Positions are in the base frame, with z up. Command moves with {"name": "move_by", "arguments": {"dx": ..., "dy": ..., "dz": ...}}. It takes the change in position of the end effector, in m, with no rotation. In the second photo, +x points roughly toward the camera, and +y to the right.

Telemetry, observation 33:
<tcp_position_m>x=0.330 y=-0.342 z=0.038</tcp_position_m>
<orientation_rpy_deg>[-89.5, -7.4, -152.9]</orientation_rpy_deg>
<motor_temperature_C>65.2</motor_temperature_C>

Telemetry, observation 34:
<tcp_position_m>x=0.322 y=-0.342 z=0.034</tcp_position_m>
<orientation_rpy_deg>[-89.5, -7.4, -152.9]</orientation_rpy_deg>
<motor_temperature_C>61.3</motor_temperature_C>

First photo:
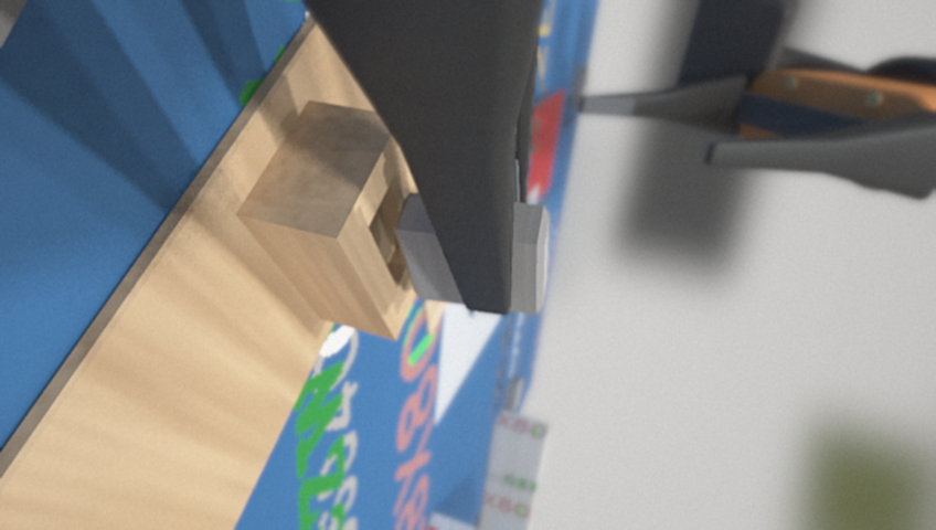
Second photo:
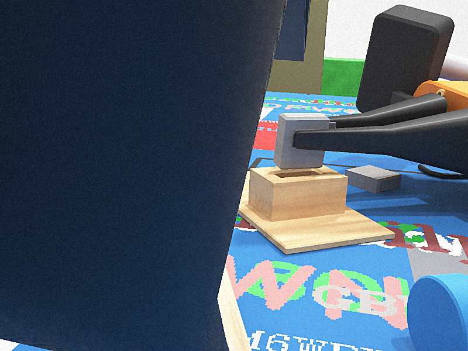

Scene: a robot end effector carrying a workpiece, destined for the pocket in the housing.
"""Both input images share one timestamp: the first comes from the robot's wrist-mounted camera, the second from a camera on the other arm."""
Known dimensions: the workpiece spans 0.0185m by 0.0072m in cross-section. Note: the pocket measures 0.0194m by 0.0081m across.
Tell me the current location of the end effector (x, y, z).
x=0.322 y=-0.342 z=0.034
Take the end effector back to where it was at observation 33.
{"name": "move_by", "arguments": {"dx": 0.008, "dy": 0.000, "dz": 0.004}}
